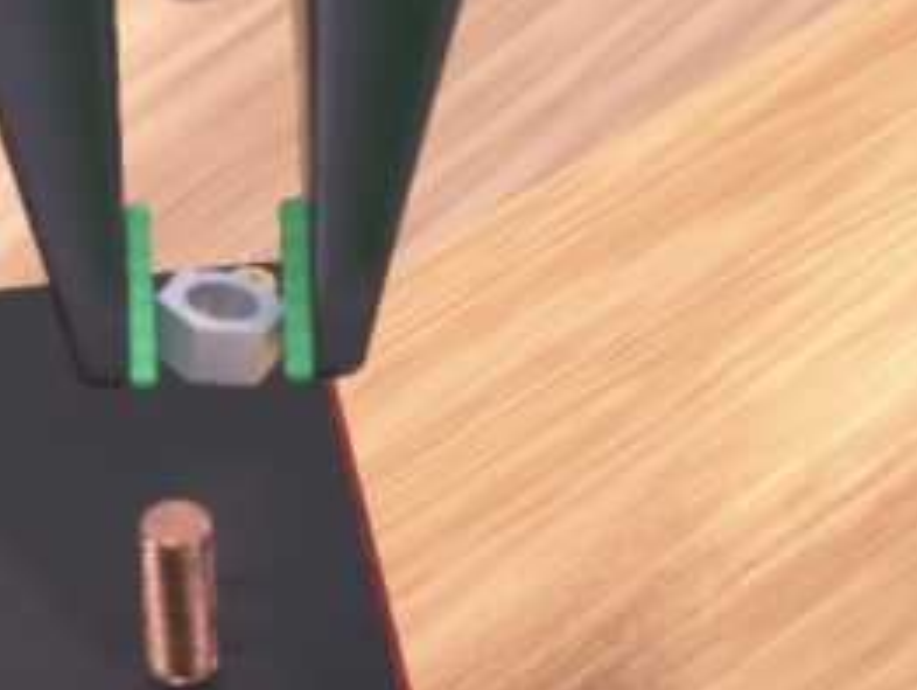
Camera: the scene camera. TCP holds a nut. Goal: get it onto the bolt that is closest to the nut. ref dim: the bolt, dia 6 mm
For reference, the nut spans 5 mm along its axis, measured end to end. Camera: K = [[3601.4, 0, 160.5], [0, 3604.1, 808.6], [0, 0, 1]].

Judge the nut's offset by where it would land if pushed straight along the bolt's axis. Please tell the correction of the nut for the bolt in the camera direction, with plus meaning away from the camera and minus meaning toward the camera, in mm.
-5 mm

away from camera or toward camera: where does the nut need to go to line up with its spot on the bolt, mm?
toward camera, 5 mm

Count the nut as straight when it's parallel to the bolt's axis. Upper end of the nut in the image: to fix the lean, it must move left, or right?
left

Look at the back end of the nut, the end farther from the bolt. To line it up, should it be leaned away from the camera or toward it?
Toward it

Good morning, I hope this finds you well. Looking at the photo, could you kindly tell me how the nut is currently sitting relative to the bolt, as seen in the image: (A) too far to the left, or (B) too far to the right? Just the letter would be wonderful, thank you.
B
